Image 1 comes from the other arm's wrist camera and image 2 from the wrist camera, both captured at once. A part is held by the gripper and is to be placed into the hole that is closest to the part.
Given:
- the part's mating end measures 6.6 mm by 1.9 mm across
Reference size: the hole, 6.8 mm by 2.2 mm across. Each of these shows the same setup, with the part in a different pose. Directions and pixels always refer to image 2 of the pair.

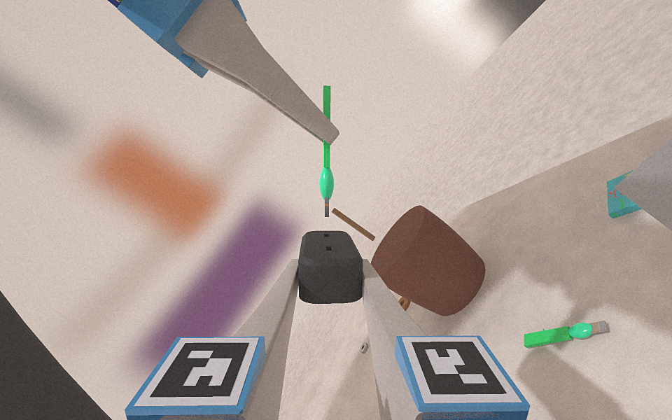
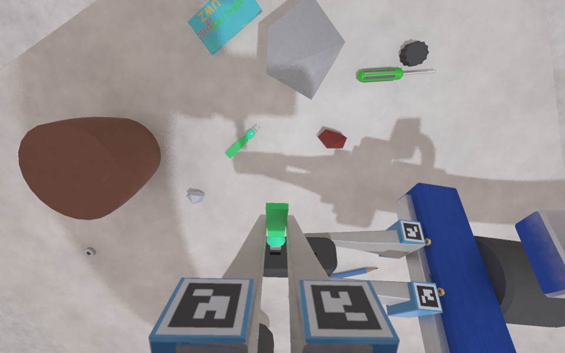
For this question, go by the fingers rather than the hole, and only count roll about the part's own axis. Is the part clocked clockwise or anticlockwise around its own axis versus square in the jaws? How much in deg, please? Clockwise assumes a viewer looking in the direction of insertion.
0°

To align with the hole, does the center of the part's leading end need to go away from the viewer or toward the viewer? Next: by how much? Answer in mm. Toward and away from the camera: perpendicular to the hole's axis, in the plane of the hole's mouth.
0 mm

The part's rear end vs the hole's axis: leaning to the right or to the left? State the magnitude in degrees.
0°

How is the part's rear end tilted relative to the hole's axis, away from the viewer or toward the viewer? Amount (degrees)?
0°

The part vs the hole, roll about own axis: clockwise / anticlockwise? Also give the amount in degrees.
0°
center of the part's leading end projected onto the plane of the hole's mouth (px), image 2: (275, 253)

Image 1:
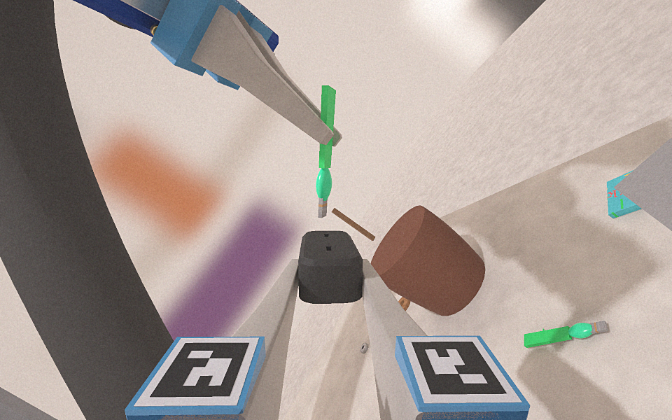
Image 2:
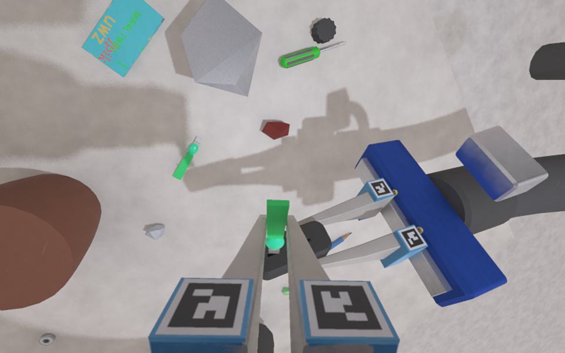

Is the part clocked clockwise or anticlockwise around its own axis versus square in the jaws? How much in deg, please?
0°

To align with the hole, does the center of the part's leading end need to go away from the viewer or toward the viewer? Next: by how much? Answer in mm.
2 mm away

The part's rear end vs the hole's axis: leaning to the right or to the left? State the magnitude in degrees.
1° right

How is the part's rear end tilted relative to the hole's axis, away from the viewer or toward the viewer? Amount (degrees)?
4° away

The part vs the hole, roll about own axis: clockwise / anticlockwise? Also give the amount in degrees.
22° clockwise
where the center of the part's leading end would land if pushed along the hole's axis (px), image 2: (273, 256)
